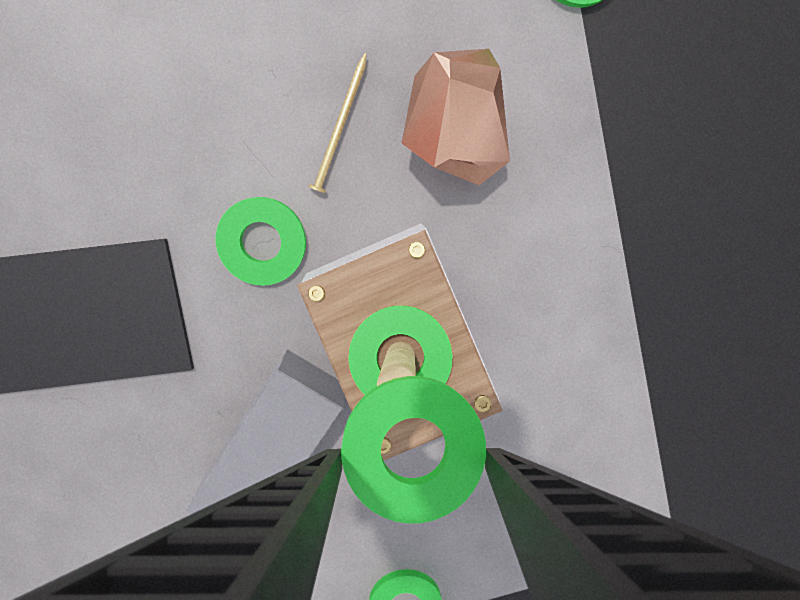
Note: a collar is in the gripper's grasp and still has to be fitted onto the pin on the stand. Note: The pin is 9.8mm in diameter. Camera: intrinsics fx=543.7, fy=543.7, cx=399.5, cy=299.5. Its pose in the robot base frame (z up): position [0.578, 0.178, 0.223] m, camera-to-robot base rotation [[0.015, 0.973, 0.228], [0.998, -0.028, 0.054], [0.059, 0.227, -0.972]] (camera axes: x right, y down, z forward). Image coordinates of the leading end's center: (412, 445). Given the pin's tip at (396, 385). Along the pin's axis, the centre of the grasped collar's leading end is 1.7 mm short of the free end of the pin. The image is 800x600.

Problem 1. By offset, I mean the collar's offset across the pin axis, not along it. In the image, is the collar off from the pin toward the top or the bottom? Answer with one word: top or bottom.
bottom
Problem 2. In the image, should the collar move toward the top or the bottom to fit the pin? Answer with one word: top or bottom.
top
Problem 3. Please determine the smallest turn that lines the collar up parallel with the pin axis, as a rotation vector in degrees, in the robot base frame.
[5, 2, 1]
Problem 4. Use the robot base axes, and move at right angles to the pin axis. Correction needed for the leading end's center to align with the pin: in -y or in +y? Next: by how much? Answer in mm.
-y, 3.7 mm
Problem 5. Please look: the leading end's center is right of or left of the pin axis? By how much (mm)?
Right, 4.1 mm
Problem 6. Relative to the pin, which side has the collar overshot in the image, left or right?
Right
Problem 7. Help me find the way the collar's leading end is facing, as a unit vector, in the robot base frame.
[0.22, -0.01, -0.98]
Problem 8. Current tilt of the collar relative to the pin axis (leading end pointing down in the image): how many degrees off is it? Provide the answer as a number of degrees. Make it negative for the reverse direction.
1.9
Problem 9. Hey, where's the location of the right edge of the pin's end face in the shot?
(415, 385)
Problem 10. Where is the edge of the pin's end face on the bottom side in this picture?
(396, 404)
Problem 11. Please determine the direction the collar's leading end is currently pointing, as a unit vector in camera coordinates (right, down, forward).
[-0.06, -0.01, 1.00]
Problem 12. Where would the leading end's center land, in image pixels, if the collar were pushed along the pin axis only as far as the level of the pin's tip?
(412, 443)
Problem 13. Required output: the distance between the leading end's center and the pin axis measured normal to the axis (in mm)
15.4 mm
